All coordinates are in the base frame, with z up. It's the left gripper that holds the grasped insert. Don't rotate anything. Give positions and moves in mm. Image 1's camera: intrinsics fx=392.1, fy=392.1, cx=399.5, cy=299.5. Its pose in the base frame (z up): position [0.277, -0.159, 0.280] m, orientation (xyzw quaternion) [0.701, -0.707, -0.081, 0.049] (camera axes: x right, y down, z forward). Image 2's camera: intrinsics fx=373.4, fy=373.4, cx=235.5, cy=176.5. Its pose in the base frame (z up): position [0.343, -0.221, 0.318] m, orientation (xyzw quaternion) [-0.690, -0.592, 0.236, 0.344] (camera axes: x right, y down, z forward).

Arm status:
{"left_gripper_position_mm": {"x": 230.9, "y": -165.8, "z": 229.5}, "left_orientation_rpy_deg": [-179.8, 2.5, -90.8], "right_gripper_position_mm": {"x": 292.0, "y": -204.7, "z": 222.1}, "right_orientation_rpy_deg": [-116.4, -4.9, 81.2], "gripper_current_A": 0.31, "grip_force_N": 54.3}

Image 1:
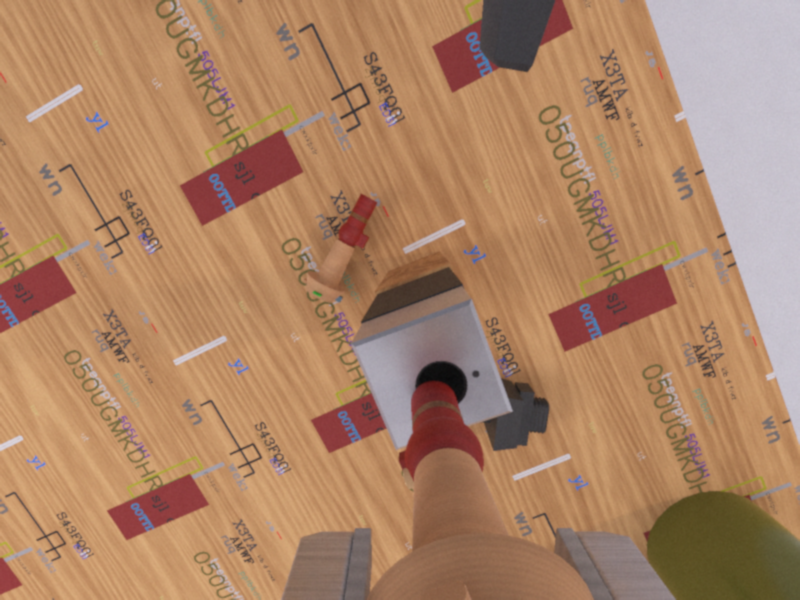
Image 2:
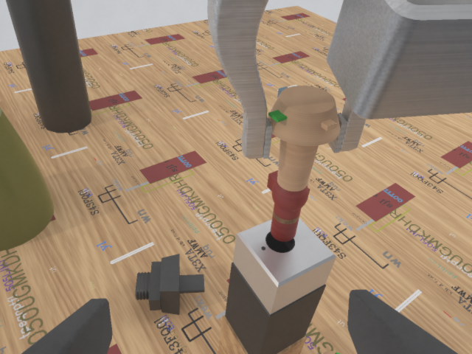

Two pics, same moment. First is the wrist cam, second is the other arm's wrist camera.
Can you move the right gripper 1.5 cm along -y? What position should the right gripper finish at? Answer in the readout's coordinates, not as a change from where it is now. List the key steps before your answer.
Now at {"x": 292.0, "y": -204.7, "z": 222.1}
Move by {"x": 0.0, "y": -15.0, "z": 0.0}
x: 292.0 + 0.0 = 292.0
y: -204.7 - 15.0 = -219.7
z: 222.1 + 0.0 = 222.1
Answer: {"x": 292.0, "y": -219.7, "z": 222.1}

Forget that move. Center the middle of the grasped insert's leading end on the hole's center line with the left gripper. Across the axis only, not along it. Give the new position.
{"x": 234.9, "y": -168.1, "z": 229.5}

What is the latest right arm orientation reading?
[-116.4, -4.9, 81.2]
